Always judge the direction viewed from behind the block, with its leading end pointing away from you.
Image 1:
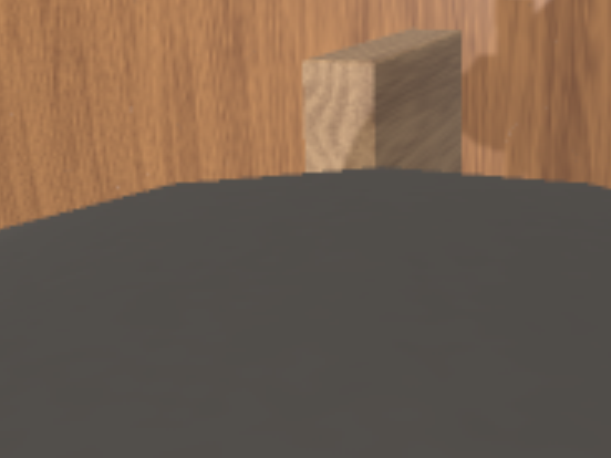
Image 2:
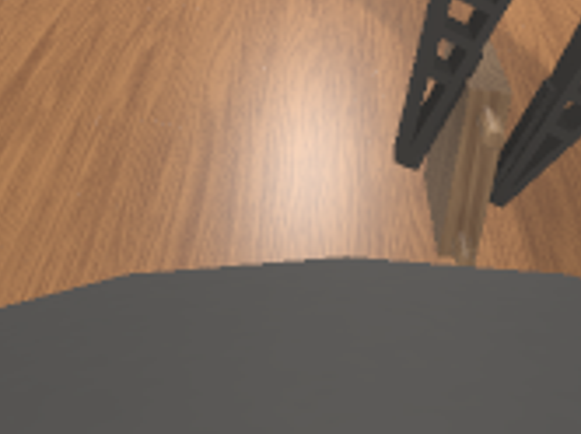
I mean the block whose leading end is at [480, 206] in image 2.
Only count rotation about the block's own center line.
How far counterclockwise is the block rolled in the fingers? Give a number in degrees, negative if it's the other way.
-19
